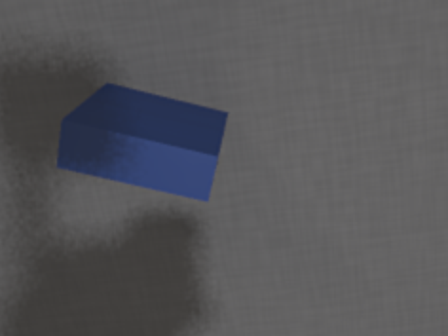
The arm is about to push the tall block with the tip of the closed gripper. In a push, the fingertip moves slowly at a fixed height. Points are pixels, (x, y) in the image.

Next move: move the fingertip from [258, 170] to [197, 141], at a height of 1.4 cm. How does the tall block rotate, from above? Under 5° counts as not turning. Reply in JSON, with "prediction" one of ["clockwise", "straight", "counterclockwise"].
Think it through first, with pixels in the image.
In the image, it goes mostly left.
The center of mass is at [152, 136]. Projected to the push's height, it's at [160, 123].
The push's line passes through the center of mass.
Pushing left, through the center of mass, slides it with almost no turn.
Answer: {"prediction": "straight"}
